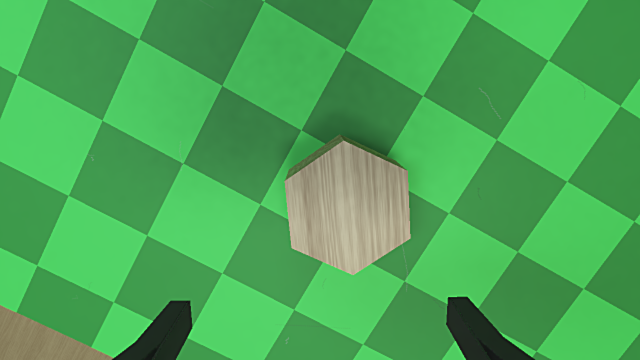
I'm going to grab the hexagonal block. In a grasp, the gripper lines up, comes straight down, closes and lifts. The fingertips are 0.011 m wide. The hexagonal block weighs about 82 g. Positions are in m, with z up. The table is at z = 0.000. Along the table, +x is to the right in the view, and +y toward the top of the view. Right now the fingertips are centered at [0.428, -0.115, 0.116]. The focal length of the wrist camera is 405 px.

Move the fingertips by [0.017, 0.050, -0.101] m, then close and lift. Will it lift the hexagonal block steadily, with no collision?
No
